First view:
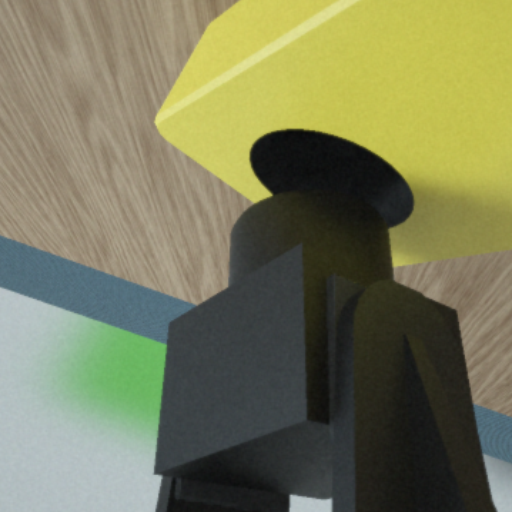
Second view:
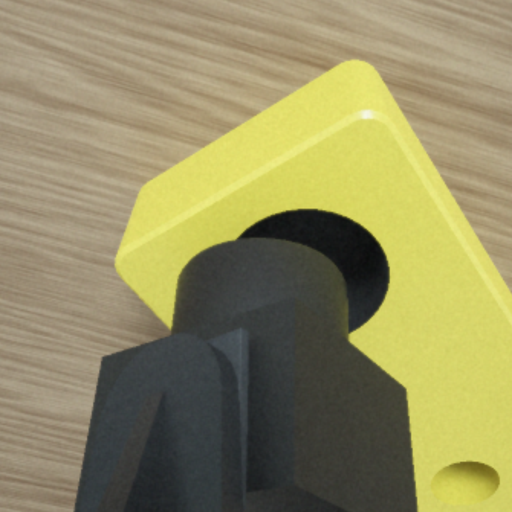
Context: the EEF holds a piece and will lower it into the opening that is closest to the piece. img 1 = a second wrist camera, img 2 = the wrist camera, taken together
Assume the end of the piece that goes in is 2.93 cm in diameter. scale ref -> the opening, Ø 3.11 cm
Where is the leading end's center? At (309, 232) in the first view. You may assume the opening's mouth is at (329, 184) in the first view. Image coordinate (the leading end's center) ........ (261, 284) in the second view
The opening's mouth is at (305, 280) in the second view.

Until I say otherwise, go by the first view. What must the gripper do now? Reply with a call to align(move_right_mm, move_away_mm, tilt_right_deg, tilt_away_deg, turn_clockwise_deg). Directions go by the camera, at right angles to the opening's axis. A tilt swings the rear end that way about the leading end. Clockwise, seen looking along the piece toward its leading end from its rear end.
align(0.3, -8.7, -20, 9, 0)
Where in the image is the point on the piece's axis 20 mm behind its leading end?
(312, 334)
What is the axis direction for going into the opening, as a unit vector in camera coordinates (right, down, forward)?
[0.33, -0.81, 0.48]
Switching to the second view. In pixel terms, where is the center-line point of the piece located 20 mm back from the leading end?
(257, 392)
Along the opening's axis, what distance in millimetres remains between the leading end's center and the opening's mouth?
6.3 mm
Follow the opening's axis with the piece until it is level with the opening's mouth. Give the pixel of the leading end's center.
(262, 263)
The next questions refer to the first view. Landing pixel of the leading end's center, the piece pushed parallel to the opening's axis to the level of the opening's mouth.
(320, 204)
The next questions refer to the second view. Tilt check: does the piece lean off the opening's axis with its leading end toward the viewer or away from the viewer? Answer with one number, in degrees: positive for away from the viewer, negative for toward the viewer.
-21.4
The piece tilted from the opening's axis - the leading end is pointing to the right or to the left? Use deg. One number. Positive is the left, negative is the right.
-0.7
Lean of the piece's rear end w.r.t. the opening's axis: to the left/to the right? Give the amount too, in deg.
0.7° left
